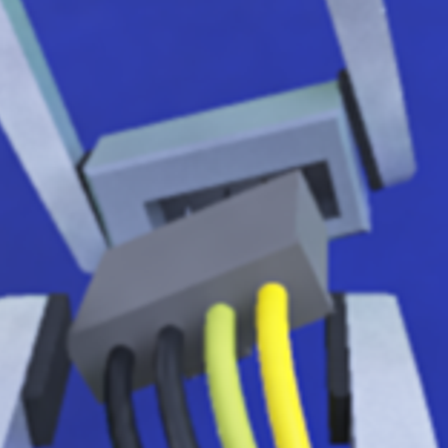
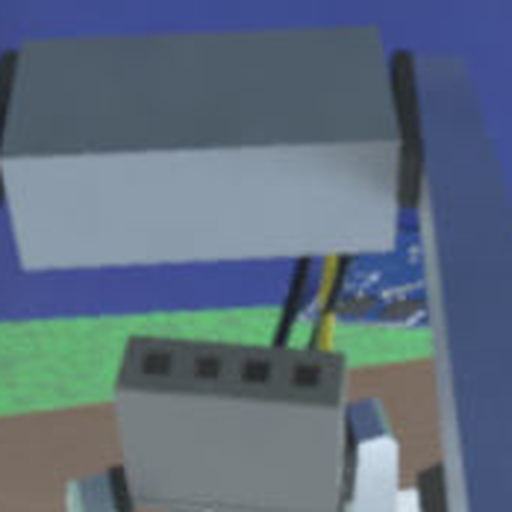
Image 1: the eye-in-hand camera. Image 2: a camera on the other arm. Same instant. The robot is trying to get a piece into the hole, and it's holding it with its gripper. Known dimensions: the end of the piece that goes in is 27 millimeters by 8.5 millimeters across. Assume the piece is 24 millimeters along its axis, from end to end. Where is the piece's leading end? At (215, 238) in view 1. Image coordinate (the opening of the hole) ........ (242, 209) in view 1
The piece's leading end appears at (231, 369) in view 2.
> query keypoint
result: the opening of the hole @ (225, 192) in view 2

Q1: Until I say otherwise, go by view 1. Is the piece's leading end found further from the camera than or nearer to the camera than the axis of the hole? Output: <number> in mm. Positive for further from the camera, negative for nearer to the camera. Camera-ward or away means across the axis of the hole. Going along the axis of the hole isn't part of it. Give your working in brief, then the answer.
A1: View 1: leading end at (215, 238), hole at (242, 209)
View 2: leading end at (231, 369), hole at (225, 192)
Let g be the gap along the axis, d the offset away from view 1's camera, and s the offset to the right in view 1
s ≈ -2.8 mm
In view 1 it looks 4.2 mm out along the axis: 0.37 g + 0.93 d + 0.02 s = 4.2
In view 2 it looks 21.2 mm out along the axis: 0.73 g - 0.62 d - 0.29 s = 21.2
Solving: g = 23.8 mm, d = -4.9 mm
So: -4.9
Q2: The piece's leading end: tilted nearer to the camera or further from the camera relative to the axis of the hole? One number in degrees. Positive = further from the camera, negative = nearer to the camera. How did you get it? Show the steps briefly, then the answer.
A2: If it were straight, the piece would be seen about 23° from end-on
It's seen about 23° from end-on
Its tail end leans 23 - 23 = 0°
So: 0
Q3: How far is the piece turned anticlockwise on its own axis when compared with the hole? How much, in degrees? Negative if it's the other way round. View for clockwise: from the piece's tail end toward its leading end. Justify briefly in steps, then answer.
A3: Across its leading end, its midline runs from (120, 278) to (313, 198)
Matched to the hole, that would run from (112, 262) to (319, 215)
So it's rolled about 10° anticlockwise
So: 10
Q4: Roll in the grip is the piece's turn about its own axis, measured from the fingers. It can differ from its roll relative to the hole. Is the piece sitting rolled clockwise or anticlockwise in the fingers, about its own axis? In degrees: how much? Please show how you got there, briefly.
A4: Across its leading end, its midline runs from (120, 278) to (313, 198)
Square in the fingers, that would run from (107, 238) to (322, 239)
So it's rolled about 24° anticlockwise
So: 24° anticlockwise
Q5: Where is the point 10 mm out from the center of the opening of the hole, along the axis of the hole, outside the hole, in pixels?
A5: (237, 235)
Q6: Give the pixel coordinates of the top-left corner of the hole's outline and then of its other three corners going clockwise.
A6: (142, 202), (327, 159), (341, 217), (161, 258)
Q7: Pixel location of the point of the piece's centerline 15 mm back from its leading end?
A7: (203, 289)
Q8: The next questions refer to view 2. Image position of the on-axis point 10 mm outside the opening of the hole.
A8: (229, 255)
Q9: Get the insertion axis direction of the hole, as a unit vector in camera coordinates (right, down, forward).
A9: [0.00, -0.77, -0.64]
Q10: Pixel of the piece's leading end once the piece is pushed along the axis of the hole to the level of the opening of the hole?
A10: (222, 227)
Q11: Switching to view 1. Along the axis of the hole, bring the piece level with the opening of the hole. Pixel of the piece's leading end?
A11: (229, 175)
